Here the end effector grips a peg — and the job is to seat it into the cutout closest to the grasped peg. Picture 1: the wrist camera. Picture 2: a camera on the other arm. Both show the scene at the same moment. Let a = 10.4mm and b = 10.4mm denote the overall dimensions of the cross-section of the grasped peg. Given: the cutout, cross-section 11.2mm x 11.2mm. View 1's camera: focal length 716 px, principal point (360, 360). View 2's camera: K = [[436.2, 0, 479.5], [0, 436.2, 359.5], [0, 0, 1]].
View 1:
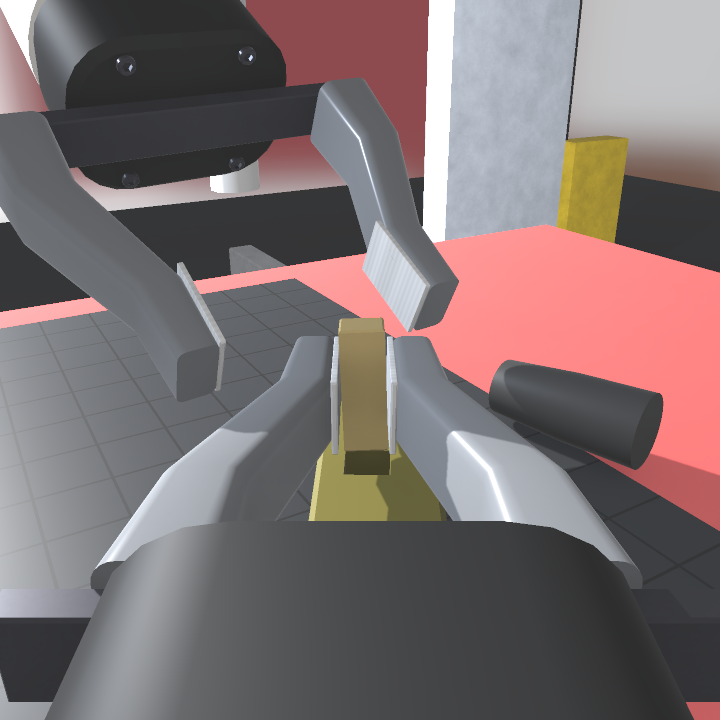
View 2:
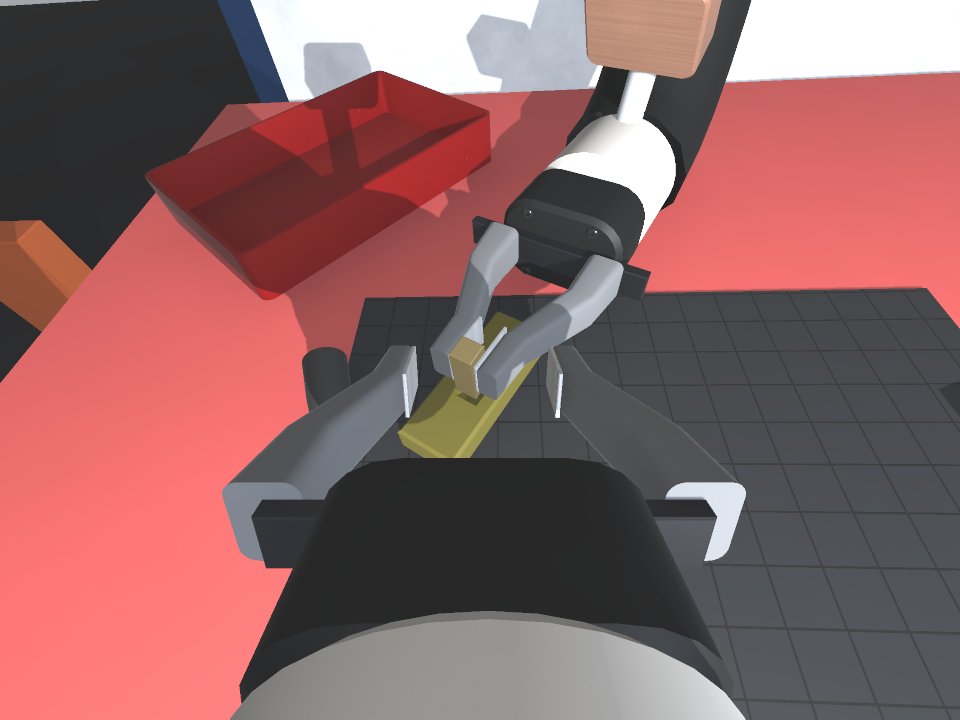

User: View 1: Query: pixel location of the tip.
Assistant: (366, 442)
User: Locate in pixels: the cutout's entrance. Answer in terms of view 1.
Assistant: (367, 462)
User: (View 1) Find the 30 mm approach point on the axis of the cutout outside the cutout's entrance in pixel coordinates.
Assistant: (367, 349)
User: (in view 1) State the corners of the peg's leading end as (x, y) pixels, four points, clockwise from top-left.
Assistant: (347, 434), (385, 432), (386, 450), (346, 451)
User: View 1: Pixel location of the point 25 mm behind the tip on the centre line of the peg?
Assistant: (362, 343)
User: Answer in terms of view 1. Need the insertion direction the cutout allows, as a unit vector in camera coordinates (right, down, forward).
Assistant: [0.01, 0.92, 0.40]
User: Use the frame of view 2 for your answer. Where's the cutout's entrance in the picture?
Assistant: (472, 391)
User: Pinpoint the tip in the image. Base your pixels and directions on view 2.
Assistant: (472, 385)
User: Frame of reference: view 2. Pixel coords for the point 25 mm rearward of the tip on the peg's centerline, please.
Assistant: (467, 356)
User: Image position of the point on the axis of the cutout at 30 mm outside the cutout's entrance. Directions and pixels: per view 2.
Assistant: (467, 352)
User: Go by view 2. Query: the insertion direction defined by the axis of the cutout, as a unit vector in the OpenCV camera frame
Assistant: [0.05, 0.59, 0.80]
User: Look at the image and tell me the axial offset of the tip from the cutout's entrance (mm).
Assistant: 5.6 mm
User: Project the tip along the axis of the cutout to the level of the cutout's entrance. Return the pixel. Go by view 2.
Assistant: (473, 392)
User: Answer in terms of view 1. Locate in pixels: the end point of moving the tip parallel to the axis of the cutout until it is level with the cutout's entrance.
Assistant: (366, 461)
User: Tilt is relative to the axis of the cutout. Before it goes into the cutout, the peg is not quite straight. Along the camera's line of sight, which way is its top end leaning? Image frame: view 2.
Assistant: Toward the camera
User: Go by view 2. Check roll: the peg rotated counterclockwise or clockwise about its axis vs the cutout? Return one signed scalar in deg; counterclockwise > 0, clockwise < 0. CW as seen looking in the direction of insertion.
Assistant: +1
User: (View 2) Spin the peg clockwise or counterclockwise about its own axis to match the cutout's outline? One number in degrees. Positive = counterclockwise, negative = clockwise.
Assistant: -1
